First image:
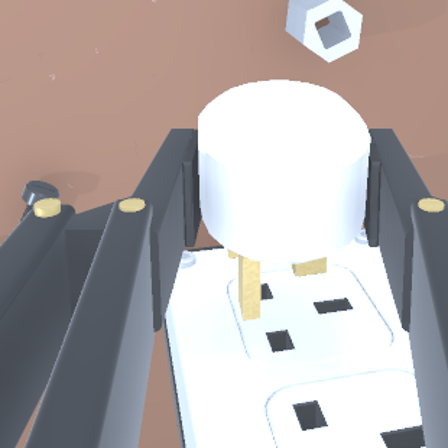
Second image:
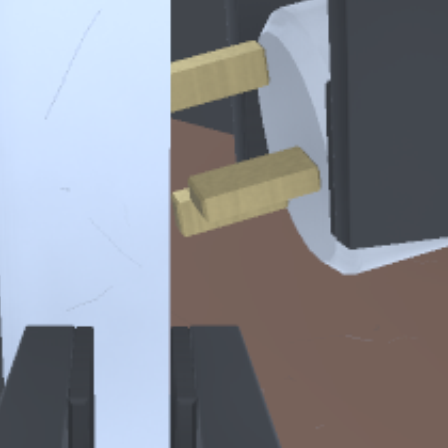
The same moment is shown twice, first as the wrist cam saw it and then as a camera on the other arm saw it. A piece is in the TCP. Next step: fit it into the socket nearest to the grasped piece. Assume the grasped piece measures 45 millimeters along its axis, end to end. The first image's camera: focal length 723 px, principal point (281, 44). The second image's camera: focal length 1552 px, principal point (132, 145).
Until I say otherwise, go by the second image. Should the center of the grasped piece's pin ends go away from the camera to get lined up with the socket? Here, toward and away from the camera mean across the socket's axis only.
no
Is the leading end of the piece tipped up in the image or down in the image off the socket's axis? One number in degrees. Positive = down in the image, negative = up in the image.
+9
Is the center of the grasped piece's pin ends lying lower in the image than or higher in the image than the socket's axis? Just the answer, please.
higher
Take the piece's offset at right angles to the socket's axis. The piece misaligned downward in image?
No
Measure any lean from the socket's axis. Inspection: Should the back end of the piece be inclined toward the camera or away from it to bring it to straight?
The back end should be inclined 3° away from the camera.
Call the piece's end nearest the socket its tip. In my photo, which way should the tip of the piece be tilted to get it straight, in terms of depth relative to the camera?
Toward the camera
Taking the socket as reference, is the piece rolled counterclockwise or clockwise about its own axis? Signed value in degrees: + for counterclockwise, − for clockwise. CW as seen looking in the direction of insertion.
-2
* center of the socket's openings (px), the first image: (305, 309)
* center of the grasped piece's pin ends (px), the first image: (279, 275)
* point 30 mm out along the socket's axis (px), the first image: (306, 202)
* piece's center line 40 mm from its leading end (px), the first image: (282, 134)
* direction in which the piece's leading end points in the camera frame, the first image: [-0.02, 0.92, 0.38]
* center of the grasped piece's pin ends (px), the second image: (181, 179)
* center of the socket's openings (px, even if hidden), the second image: (110, 232)
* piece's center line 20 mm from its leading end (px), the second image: (304, 144)
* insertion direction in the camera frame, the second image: [-0.97, 0.11, -0.21]
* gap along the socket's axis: 12.9 mm
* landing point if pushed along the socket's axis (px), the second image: (98, 189)
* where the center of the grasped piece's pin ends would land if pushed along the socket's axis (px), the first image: (279, 321)
